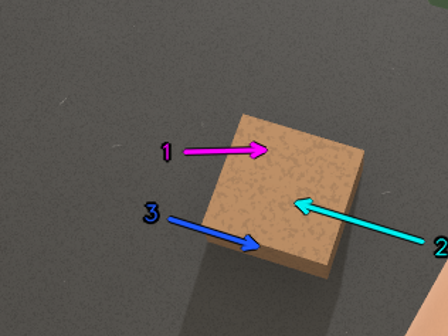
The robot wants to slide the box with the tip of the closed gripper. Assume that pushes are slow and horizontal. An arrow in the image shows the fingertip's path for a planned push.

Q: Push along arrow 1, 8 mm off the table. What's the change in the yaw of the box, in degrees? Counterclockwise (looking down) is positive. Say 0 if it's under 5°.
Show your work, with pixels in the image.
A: The push goes from (185, 151) to (264, 149).
In the image, it goes mostly right.
The center of mass is at (285, 196). Projected to the push's height, it's at (285, 201).
The push's line passes above the center of mass.
Pushing right, above the center of mass, turns it clockwise.
Answer: -18
